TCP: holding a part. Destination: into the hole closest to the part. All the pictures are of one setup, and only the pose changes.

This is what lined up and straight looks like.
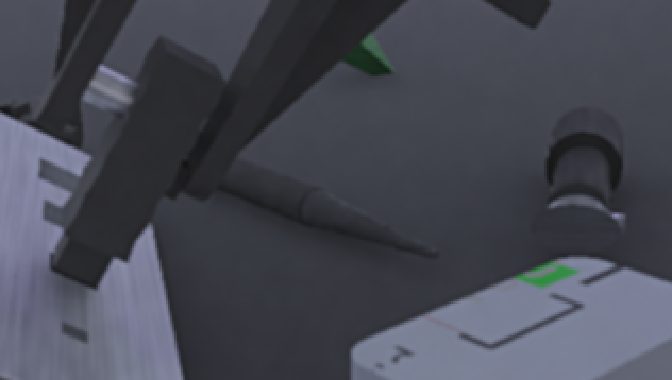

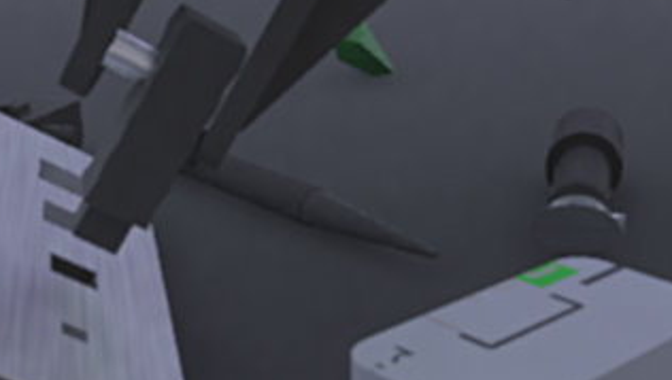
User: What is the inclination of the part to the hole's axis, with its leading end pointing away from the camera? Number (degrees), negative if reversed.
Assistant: 0
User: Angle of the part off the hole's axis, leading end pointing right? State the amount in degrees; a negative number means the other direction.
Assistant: -1
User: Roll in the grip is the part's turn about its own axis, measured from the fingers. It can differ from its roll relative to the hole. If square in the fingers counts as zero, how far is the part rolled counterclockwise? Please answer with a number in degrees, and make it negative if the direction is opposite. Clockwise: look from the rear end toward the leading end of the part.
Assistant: 14
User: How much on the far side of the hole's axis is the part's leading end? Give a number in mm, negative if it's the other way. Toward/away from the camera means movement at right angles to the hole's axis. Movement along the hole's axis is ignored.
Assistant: 0.0
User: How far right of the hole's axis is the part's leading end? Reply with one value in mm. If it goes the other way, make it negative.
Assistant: 0.1
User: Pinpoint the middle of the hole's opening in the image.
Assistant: (73, 271)
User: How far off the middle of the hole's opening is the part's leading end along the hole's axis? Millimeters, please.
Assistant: 6.9 mm

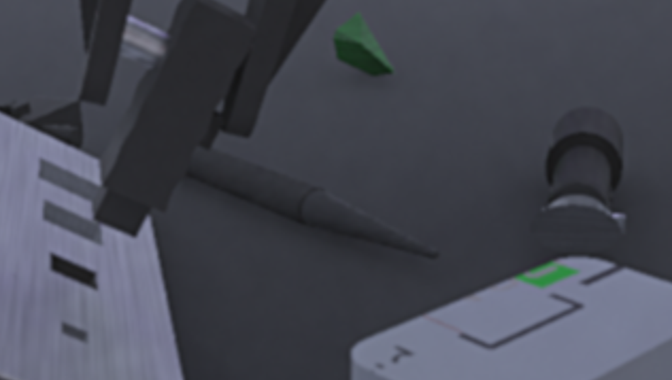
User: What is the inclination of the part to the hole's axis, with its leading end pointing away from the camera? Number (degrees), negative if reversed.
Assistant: 0
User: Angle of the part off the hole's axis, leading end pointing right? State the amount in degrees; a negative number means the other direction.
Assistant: 2
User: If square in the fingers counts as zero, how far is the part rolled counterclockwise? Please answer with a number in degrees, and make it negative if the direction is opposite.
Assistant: 0
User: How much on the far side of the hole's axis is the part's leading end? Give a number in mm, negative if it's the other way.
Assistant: 4.4
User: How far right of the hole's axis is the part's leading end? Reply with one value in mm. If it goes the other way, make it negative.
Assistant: 1.7
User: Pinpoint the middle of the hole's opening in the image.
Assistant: (73, 271)
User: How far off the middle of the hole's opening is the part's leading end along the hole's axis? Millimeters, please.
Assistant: 9.7 mm

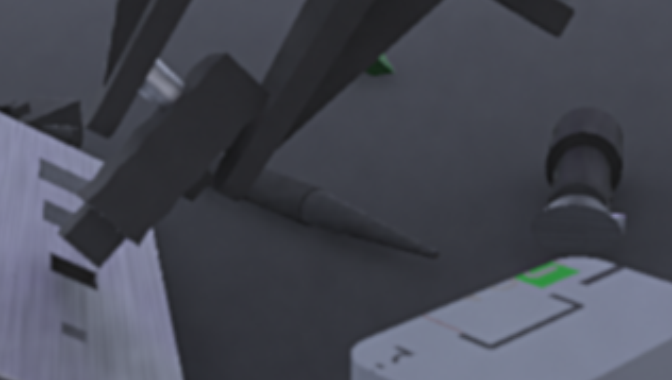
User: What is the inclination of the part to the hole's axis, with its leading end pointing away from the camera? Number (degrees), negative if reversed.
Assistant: -17
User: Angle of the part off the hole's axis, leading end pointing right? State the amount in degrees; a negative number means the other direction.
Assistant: -13
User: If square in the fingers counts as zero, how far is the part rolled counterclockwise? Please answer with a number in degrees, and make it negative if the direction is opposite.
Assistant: 0
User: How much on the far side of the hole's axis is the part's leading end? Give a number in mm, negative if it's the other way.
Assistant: 1.0
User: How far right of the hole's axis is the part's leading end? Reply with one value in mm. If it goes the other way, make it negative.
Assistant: -1.1
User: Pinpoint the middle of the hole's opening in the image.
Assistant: (73, 271)
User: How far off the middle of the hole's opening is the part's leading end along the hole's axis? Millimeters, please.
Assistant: 3.2 mm

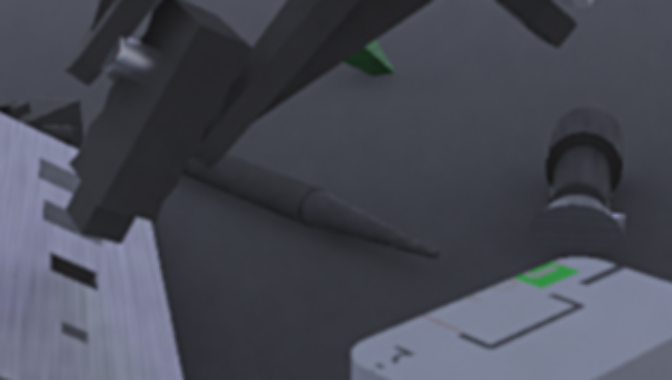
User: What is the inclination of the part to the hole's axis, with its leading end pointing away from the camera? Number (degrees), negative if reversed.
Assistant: 3
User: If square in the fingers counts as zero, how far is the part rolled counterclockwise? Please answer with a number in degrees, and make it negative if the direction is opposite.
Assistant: 23
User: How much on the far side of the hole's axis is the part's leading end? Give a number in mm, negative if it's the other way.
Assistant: 3.9
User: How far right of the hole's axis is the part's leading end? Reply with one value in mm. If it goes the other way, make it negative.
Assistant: -0.8
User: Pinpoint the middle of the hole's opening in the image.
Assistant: (73, 271)
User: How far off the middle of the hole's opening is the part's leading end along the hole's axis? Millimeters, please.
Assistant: 7.3 mm

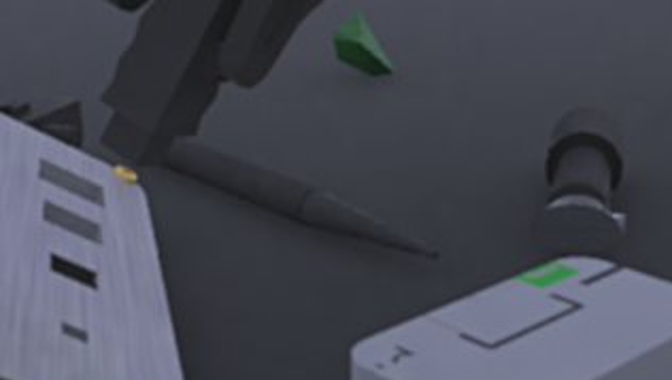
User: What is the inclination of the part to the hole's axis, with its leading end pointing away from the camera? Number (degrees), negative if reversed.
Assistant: 2
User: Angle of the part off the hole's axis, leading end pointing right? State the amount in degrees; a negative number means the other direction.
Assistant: 2
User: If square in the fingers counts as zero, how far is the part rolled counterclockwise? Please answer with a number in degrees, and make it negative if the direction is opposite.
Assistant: 0
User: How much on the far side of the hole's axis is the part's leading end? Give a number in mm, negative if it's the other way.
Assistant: 4.0
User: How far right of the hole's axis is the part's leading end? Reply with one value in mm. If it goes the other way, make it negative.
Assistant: -1.3
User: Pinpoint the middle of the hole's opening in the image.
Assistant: (73, 271)
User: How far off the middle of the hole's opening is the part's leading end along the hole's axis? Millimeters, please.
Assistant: 21.8 mm
